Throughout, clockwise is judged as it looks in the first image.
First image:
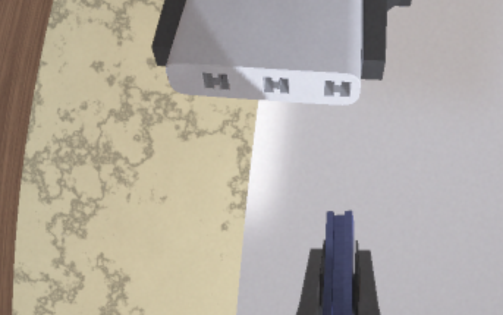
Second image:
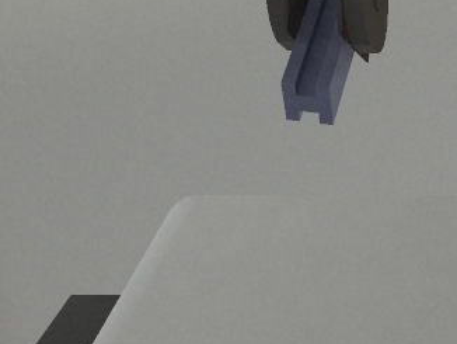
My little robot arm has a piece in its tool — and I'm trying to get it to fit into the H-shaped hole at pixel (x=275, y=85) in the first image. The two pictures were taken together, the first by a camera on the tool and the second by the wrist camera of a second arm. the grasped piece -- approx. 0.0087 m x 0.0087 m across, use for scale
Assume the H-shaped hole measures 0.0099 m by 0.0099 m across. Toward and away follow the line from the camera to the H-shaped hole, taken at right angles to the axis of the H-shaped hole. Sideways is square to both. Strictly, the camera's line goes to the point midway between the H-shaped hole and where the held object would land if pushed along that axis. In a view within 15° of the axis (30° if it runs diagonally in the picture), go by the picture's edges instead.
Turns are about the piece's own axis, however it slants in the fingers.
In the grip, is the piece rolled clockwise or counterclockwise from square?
Counterclockwise
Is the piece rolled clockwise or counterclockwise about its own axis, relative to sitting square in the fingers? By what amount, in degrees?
Counterclockwise, 7°
